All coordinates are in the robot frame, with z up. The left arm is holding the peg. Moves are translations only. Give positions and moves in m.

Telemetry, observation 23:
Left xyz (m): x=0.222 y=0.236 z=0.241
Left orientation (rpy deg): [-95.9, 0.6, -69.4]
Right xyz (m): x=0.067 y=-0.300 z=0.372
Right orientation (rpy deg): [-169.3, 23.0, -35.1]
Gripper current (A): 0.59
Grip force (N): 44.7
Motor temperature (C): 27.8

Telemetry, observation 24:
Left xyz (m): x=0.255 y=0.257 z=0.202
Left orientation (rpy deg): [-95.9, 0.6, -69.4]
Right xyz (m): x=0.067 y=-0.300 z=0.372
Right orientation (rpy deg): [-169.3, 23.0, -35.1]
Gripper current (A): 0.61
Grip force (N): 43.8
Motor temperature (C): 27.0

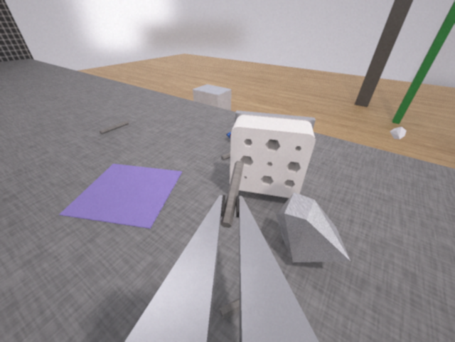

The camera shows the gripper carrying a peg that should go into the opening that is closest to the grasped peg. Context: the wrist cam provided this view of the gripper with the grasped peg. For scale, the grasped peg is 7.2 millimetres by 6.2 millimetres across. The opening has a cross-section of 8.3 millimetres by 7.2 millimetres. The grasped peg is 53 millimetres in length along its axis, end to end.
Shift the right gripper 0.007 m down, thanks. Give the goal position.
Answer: x=0.067 y=-0.300 z=0.365
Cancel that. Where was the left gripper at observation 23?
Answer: x=0.222 y=0.236 z=0.241
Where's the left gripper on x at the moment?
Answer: 0.255
